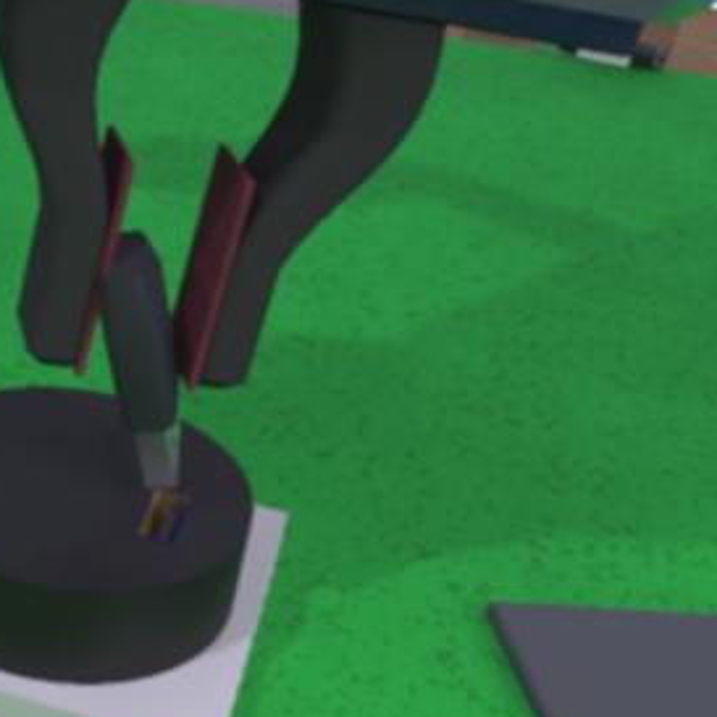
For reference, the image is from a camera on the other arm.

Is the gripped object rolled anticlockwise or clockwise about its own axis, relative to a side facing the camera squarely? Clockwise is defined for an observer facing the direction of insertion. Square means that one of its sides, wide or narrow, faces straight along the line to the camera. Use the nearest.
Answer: Clockwise

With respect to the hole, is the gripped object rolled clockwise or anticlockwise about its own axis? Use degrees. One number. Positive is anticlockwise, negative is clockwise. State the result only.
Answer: 11

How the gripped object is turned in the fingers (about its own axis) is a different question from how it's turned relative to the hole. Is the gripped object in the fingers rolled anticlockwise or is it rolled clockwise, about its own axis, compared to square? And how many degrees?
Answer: 9° clockwise

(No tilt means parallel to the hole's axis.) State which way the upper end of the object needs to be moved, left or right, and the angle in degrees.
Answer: Right, 14 degrees

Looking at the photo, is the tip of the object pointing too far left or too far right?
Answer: It's pointing too far right.

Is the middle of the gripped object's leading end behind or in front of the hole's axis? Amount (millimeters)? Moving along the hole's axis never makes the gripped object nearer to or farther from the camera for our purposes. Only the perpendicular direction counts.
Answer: 5 mm behind

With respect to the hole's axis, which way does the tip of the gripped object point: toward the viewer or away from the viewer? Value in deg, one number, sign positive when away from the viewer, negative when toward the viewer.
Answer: 16

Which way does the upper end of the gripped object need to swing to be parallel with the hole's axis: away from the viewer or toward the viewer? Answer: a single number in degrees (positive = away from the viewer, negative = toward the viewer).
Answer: 16
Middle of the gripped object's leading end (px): (162, 457)
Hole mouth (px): (164, 514)
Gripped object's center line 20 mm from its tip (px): (143, 355)
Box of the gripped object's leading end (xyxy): [145, 426, 180, 489]
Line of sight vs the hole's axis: 56°
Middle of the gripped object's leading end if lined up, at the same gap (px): (171, 478)
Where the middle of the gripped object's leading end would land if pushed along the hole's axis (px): (156, 493)
